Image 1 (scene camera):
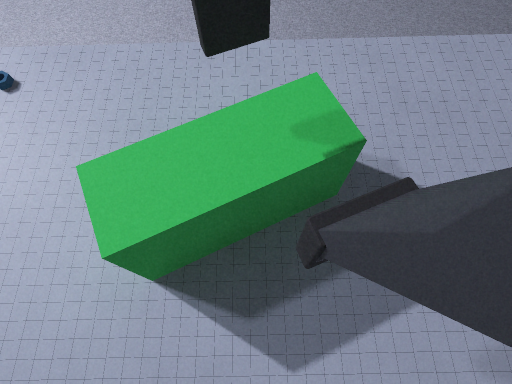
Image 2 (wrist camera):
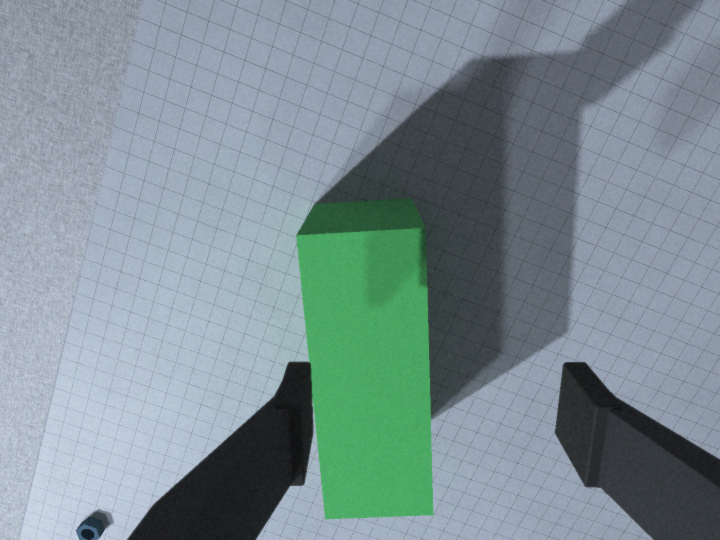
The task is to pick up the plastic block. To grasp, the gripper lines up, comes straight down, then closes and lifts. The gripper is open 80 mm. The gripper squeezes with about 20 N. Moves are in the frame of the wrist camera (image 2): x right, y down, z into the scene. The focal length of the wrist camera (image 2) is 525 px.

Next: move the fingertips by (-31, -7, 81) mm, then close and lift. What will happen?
It's held firmly, and lifts cleanly.
